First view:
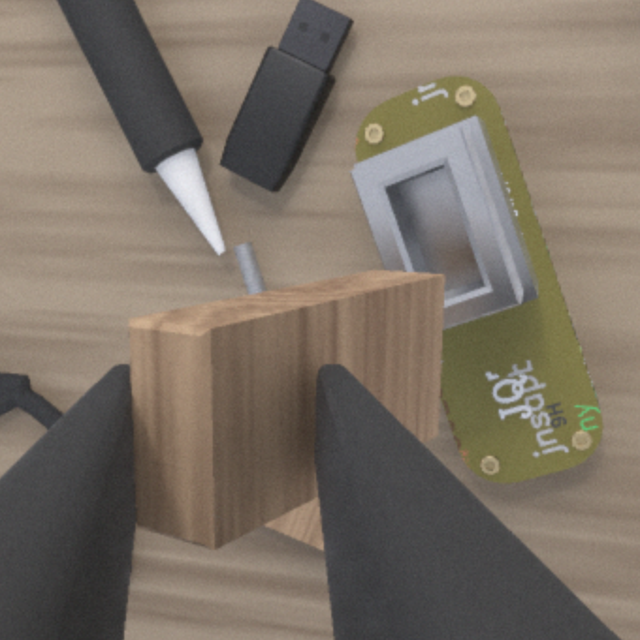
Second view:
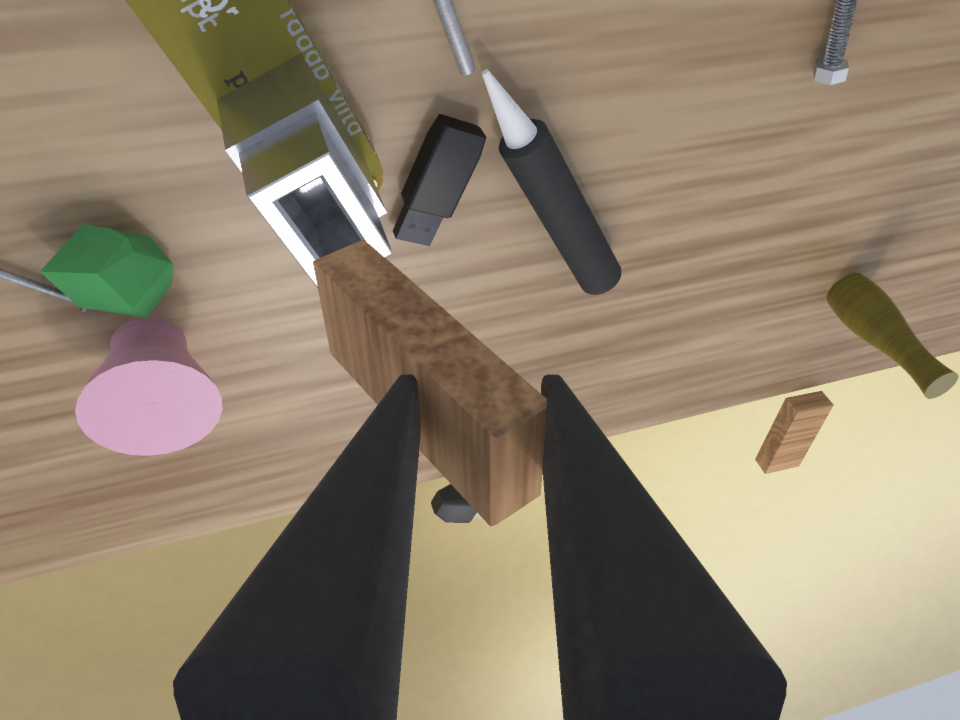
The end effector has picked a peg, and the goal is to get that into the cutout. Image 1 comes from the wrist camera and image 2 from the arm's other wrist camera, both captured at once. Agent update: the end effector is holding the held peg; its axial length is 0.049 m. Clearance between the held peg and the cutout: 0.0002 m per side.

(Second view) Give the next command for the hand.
Swing the peg's rear end 20° to the left, pivoting on its leading end. Twist it 21° anticlockwise, as seen from its rear end. Shift the peg 0.012 m further from the camera. Then slide it straight in.
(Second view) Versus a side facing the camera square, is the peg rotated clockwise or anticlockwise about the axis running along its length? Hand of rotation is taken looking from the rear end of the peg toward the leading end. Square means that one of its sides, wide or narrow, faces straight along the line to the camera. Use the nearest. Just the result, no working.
clockwise
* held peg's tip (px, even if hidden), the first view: [409, 351]
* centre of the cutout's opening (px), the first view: [434, 237]
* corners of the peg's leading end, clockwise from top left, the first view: [382, 274], [442, 278], [436, 428], [378, 418]
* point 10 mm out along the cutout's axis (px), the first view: [427, 241]
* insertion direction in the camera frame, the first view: [0.29, -0.22, 0.93]
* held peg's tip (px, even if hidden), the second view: [344, 296]
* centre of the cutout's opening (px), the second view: [324, 227]
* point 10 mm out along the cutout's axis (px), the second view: [332, 253]
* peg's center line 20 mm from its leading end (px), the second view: [408, 358]
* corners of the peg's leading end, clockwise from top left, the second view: [314, 261], [359, 241], [371, 328], [331, 348]
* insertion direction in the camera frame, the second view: [-0.30, -0.67, 0.67]
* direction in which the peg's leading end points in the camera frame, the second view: [-0.61, -0.55, 0.57]
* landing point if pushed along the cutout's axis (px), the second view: [309, 180]
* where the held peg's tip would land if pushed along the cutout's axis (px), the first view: [439, 310]
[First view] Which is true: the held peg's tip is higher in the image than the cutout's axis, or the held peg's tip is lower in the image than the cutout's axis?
lower
